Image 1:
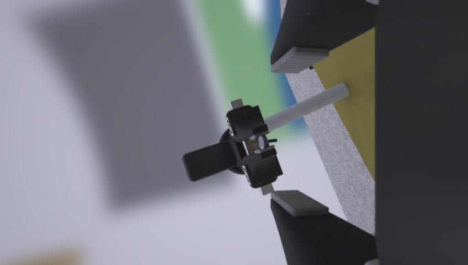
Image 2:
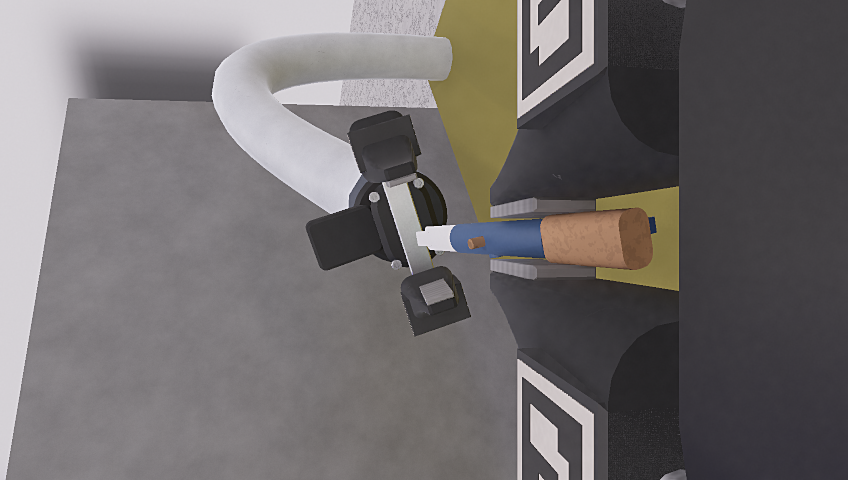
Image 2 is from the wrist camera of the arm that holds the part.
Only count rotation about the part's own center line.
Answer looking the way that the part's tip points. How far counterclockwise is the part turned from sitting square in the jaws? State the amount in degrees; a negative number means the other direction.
12

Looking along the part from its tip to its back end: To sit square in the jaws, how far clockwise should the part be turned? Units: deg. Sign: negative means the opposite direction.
-12

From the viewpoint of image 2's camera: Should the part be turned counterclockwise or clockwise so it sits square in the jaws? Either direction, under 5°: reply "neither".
clockwise
